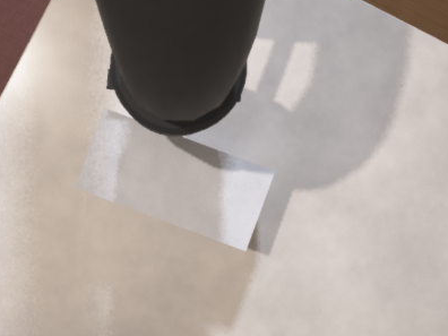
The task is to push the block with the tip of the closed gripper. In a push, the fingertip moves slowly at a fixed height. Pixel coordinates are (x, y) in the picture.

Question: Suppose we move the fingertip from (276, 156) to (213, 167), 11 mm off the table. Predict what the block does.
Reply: It slides, and turns clockwise by about 15° (seen from above).
